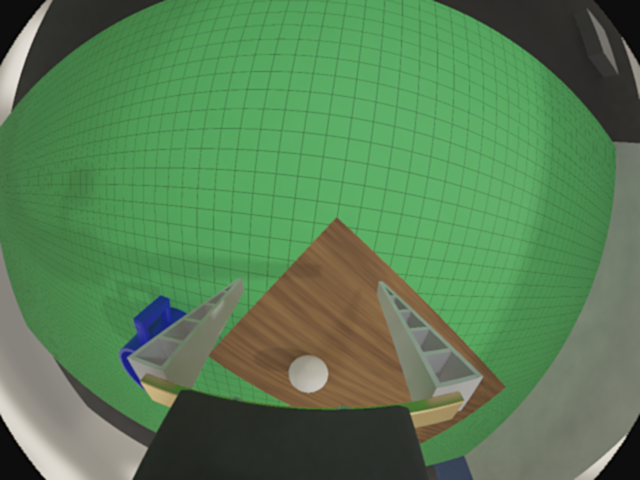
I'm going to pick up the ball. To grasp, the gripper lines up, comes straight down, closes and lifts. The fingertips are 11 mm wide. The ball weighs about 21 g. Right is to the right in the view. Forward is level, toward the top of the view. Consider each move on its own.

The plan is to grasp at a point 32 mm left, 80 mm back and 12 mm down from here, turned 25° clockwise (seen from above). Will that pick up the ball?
No

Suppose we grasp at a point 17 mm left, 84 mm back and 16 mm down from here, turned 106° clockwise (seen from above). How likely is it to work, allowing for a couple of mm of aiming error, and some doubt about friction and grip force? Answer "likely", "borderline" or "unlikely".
unlikely

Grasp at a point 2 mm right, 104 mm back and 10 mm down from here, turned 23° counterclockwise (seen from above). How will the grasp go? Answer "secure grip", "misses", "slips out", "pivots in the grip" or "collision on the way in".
secure grip

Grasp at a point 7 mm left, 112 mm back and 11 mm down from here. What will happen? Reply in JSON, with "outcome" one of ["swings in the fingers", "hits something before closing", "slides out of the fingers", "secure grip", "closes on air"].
{"outcome": "secure grip"}

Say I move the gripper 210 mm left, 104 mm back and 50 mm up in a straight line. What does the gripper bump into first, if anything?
The mug

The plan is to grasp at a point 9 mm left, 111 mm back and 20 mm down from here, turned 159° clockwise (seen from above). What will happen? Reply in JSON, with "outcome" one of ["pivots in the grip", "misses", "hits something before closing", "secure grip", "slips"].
{"outcome": "secure grip"}

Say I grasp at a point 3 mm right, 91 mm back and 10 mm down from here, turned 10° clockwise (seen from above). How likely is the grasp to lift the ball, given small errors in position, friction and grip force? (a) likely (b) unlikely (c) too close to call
b

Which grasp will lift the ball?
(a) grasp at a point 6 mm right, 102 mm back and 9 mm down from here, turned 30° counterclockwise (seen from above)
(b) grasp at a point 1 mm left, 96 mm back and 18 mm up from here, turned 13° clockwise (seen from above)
(a)

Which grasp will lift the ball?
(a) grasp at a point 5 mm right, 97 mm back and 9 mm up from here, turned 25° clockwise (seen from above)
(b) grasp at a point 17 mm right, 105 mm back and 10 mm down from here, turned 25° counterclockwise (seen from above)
(b)

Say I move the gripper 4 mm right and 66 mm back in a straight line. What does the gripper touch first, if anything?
Nothing
